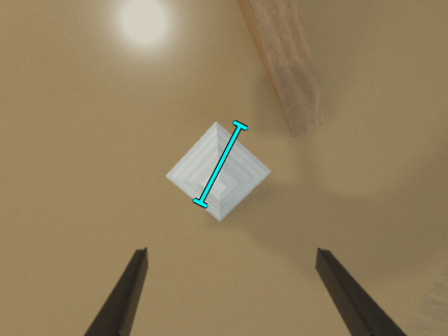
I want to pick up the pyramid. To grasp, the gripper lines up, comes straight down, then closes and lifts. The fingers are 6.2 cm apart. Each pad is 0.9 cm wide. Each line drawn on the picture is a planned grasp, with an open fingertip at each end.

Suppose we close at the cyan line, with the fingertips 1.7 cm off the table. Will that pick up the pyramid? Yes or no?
No
